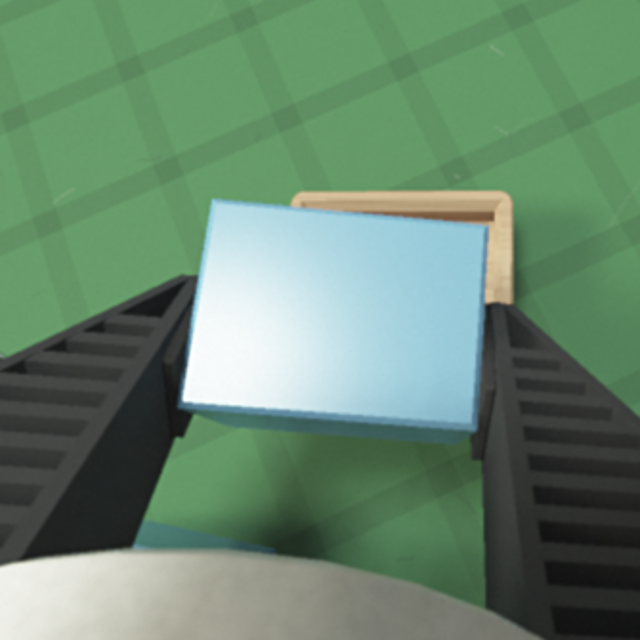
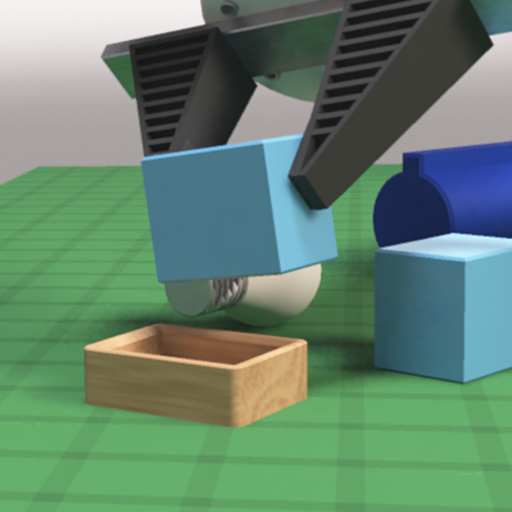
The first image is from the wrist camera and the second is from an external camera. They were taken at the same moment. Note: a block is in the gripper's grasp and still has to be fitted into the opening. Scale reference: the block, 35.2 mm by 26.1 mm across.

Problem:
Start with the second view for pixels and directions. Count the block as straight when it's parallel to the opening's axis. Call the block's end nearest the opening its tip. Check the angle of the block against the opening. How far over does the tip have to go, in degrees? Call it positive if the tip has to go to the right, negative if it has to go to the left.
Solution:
-7°

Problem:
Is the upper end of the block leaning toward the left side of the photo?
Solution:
Yes

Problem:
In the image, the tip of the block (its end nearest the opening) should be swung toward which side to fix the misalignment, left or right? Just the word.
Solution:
left

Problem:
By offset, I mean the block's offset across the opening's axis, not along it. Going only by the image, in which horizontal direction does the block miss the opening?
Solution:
Rightward

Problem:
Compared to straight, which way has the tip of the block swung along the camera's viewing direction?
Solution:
Toward the camera

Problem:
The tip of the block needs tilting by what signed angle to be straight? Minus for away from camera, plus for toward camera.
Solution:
-5°

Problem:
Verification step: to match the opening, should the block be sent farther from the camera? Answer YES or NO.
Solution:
NO

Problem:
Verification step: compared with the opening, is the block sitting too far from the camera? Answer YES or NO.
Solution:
YES

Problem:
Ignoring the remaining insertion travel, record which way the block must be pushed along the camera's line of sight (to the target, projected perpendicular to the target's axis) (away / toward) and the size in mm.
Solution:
Toward, 13.0 mm
